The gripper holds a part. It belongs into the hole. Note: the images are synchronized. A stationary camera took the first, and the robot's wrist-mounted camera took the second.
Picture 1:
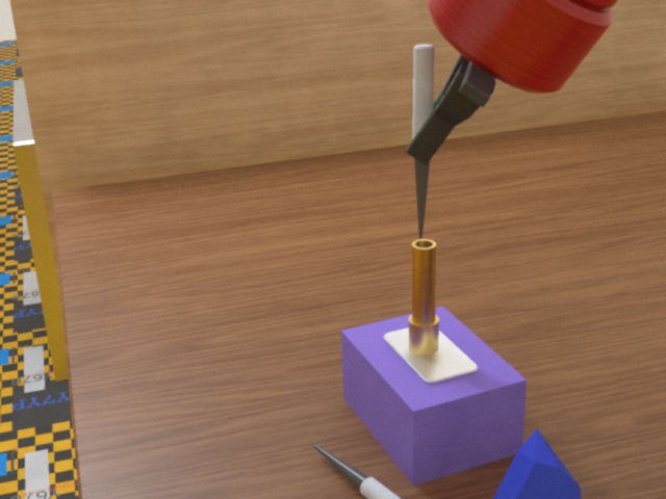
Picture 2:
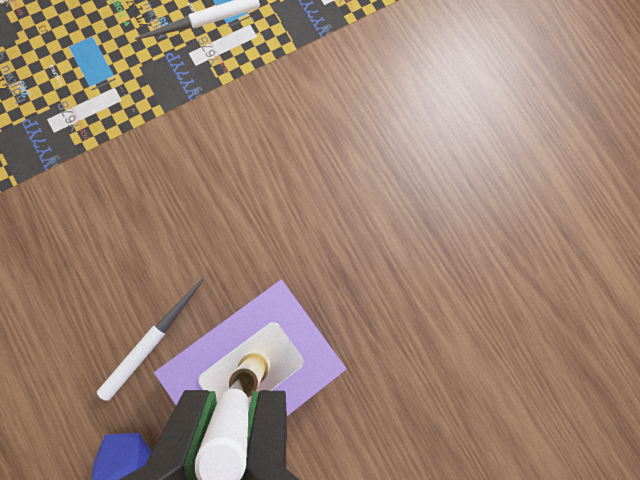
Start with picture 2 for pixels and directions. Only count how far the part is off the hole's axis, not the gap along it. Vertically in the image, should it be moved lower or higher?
Lower

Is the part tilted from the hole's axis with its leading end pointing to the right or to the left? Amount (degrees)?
5 degrees left

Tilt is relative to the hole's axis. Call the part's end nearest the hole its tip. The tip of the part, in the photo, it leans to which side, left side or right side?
left

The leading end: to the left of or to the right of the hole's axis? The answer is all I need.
left

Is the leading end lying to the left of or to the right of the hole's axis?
left
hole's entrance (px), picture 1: (423, 244)
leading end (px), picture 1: (420, 237)
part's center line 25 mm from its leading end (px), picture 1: (421, 192)
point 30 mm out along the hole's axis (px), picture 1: (424, 192)
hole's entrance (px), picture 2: (243, 383)
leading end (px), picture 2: (238, 381)
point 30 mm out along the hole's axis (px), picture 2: (234, 397)
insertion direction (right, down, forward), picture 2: [-0.06, 0.16, 0.98]
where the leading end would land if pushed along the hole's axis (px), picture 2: (239, 380)
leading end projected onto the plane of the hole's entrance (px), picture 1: (420, 245)

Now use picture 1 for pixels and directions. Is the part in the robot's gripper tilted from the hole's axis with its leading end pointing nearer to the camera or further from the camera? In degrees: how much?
5 degrees nearer
